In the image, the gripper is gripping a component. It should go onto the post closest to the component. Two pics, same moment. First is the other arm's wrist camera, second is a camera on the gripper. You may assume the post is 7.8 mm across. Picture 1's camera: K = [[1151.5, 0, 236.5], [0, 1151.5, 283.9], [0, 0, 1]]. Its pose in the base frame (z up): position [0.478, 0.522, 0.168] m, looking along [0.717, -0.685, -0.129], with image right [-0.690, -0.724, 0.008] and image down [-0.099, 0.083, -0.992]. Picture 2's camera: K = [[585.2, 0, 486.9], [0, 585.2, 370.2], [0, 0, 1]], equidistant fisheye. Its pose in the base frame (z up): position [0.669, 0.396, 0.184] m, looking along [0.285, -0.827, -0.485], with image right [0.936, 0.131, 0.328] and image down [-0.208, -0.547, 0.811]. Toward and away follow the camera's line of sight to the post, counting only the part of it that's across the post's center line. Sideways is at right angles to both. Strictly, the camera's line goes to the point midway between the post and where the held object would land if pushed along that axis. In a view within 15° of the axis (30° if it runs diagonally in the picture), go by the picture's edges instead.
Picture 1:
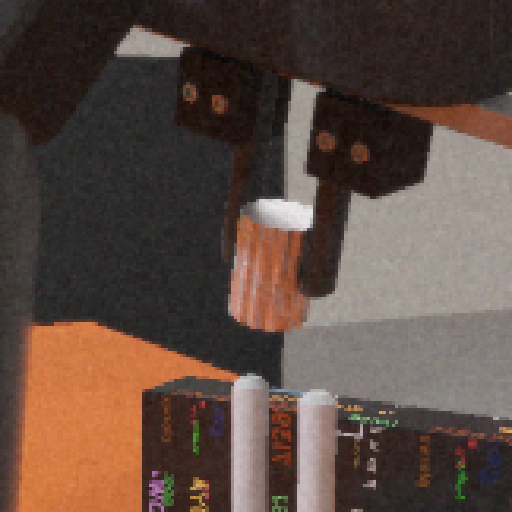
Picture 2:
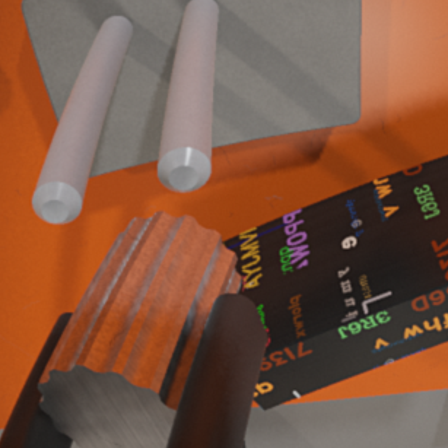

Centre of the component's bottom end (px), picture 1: (267, 313)
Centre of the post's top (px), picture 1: (250, 377)
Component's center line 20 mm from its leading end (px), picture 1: (279, 229)
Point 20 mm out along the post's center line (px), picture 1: (251, 287)
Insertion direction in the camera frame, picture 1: [-0.01, 0.99, 0.13]
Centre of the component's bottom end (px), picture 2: (176, 268)
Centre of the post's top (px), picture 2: (183, 178)
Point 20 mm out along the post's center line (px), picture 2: (180, 281)
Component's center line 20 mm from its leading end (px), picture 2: (122, 394)
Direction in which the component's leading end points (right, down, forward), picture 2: [-0.06, -0.76, 0.64]
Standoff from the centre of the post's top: 14 mm
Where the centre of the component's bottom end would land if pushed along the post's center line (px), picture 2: (178, 199)
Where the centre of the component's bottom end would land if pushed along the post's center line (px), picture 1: (266, 376)
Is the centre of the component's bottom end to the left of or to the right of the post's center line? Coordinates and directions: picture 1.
Right
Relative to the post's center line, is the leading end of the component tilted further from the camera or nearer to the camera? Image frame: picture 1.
Further
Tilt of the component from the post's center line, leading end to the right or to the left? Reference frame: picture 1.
Left
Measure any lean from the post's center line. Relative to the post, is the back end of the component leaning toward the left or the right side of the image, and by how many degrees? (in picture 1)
Toward the right side, 7 degrees
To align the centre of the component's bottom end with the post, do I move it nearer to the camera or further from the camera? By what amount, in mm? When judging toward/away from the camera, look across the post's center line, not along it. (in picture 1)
Nearer, 1 mm
